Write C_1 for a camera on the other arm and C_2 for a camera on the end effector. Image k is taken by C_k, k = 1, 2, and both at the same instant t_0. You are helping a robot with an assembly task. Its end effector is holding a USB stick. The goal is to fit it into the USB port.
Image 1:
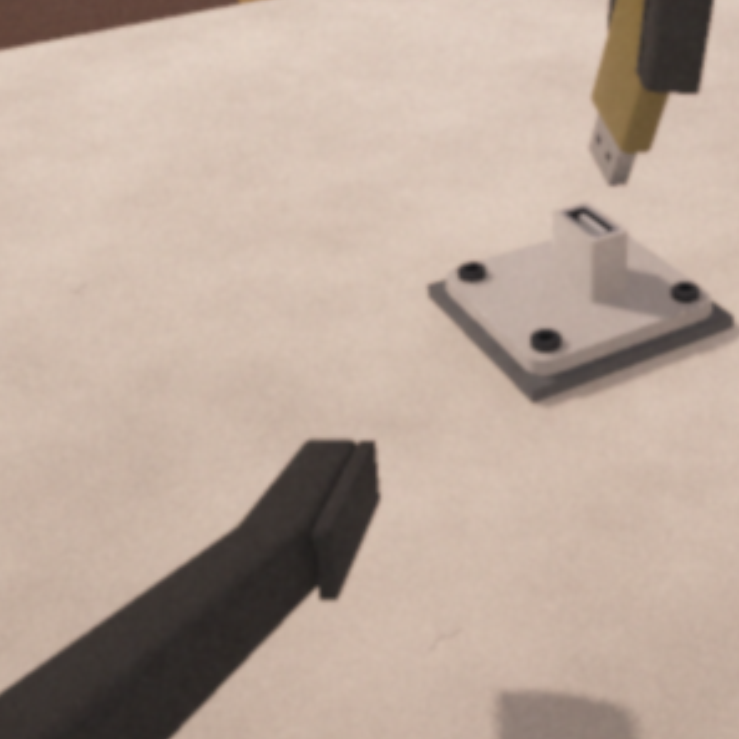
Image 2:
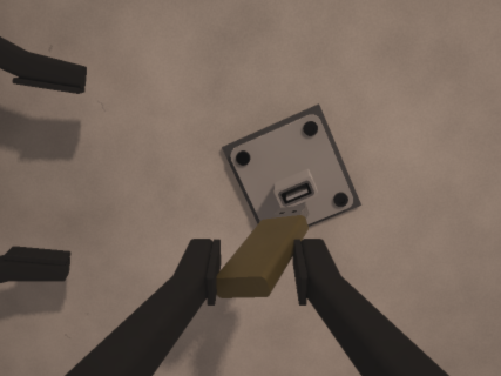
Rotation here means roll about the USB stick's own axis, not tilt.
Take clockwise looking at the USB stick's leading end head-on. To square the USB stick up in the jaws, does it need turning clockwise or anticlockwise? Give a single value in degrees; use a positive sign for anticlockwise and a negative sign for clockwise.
18
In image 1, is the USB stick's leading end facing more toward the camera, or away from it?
away
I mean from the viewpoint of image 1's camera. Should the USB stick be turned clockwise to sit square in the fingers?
yes
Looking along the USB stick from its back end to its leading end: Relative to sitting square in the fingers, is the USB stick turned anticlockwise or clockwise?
anticlockwise
